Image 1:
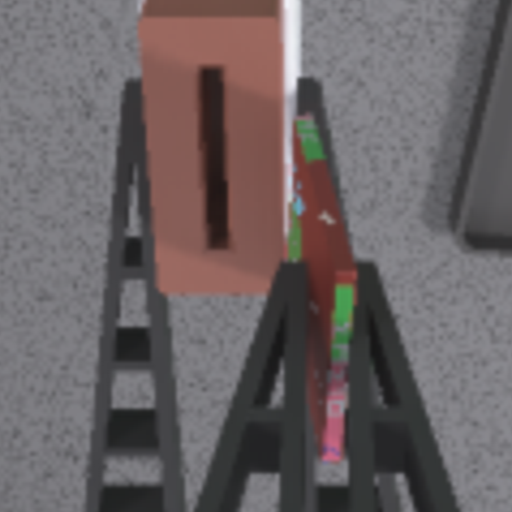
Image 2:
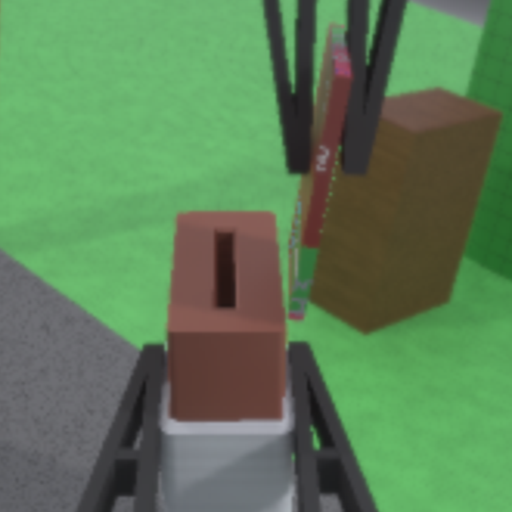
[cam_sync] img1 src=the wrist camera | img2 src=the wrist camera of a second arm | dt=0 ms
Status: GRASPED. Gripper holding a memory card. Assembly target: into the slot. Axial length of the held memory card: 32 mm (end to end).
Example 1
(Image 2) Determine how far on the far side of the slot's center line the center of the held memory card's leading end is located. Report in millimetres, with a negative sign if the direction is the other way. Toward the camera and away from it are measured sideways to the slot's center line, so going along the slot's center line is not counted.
-5.0
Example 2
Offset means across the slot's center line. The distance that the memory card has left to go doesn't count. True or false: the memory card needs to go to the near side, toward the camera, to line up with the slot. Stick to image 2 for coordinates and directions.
False
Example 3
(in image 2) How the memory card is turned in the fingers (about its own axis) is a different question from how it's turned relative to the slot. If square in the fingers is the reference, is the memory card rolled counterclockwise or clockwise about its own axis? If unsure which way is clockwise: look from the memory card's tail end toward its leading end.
Clockwise
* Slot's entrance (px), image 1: [214, 163]
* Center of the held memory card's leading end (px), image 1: [297, 204]
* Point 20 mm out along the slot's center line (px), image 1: [203, 261]
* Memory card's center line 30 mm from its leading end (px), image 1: [335, 359]
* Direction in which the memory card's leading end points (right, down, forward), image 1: [-0.13, -0.54, 0.83]
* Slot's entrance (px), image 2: [226, 265]
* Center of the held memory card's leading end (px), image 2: [295, 279]
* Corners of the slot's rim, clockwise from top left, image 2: [217, 229], [234, 229], [235, 307], [216, 307]
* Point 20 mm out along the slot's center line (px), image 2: [225, 129]
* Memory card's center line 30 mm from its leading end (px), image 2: [336, 63]
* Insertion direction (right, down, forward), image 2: [0.00, 0.85, 0.53]
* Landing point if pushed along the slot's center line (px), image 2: [295, 283]
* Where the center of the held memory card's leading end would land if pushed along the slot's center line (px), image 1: [297, 202]
